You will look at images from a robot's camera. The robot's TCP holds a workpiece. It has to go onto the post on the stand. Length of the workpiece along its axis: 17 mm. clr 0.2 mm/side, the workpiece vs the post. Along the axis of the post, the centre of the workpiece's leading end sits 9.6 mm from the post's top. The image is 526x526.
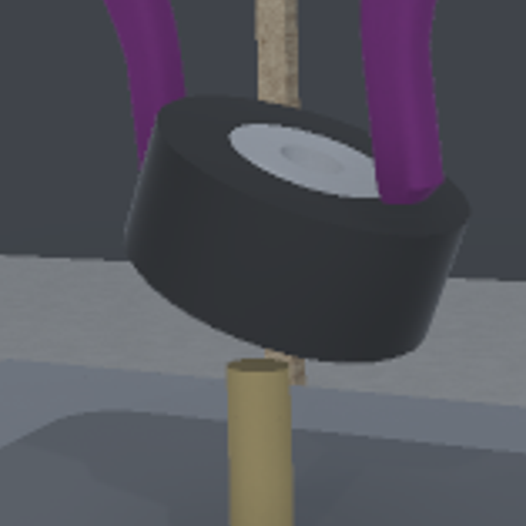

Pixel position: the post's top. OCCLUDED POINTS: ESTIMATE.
[258, 365]

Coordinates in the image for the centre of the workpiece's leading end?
[272, 281]

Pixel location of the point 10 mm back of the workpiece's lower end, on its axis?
[295, 210]

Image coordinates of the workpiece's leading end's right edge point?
[424, 323]

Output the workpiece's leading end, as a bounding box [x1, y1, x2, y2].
[122, 209, 424, 367]

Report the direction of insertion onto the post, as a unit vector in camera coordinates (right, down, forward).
[0.03, 1.00, 0.01]

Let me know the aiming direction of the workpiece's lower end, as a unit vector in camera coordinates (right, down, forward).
[-0.24, 0.92, 0.29]

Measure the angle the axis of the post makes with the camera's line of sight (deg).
77

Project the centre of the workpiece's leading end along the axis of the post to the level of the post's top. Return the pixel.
[274, 356]

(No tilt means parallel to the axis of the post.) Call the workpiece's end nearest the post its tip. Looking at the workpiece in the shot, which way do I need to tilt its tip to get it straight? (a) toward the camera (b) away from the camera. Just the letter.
a

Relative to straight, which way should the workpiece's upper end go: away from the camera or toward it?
Its upper end should go away from the camera.

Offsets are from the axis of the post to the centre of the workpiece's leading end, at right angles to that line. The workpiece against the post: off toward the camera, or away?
away

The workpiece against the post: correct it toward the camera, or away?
toward the camera

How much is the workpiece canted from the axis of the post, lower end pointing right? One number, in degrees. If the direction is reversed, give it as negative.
-17

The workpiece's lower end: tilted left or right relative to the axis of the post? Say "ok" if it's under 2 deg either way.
Left
